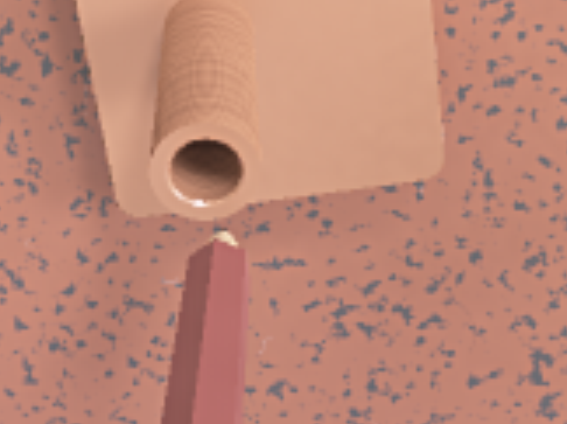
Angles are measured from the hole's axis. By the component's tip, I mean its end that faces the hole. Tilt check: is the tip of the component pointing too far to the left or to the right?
right
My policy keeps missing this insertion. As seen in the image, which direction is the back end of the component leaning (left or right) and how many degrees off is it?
Left, 3 degrees
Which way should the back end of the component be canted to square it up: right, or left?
It should be canted right.
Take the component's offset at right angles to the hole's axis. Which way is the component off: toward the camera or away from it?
Away from the camera, 9.0 mm.
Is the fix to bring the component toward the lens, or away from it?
Toward the lens, 9.0 mm.
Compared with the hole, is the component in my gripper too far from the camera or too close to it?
It's too far from the camera.
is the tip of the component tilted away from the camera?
yes
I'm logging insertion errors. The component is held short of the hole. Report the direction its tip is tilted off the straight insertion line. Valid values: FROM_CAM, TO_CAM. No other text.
FROM_CAM
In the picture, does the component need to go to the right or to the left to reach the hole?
It needs to go to the left.
